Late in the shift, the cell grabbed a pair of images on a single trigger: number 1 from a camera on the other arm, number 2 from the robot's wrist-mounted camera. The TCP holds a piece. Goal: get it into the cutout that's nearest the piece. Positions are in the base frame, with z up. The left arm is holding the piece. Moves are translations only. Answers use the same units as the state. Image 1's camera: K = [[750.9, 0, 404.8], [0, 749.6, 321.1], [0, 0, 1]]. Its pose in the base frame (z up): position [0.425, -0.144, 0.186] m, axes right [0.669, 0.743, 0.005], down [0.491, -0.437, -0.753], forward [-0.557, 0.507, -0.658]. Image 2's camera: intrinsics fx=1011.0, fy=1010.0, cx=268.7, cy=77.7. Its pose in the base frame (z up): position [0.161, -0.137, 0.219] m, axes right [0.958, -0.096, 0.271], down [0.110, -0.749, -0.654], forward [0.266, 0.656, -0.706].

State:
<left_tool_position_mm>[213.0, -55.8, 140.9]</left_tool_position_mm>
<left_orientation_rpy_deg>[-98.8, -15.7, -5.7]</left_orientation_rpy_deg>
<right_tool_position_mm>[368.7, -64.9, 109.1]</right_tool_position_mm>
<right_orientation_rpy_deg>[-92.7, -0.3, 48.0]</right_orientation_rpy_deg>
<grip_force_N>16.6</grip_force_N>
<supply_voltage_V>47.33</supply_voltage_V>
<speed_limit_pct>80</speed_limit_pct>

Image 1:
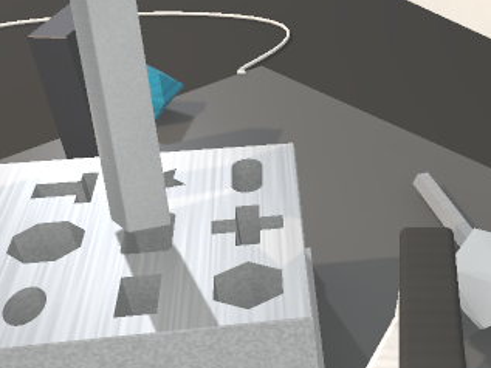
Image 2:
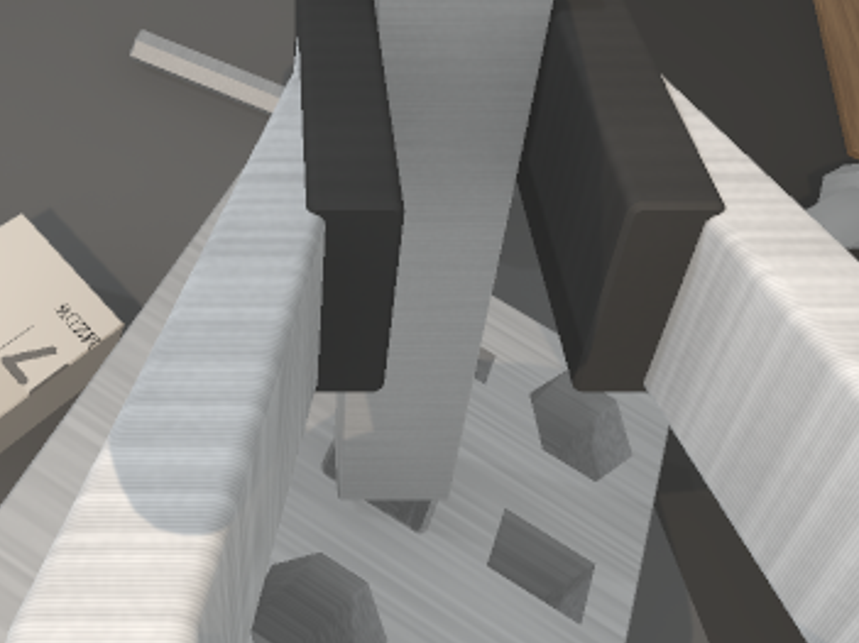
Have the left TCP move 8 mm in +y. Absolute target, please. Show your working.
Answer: Now at [213.0, -55.8, 140.9]
Move by [0.0, 8.0, 0.0]
x: 213.0 + 0.0 = 213.0
y: -55.8 + 8.0 = -47.8
z: 140.9 + 0.0 = 140.9
Final answer: [213.0, -47.8, 140.9]
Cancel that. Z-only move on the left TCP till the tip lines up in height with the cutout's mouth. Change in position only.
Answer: [0.0, 0.0, -3.2]
